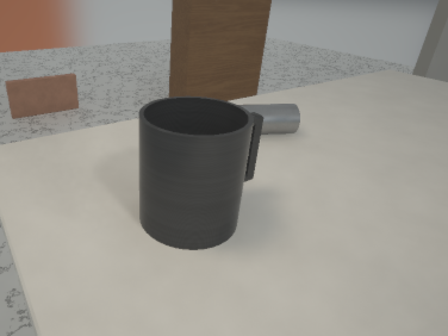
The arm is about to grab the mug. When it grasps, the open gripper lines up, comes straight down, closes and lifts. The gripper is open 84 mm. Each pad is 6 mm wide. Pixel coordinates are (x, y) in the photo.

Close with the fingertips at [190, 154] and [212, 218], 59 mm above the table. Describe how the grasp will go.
It's held firmly, and lifts cleanly.
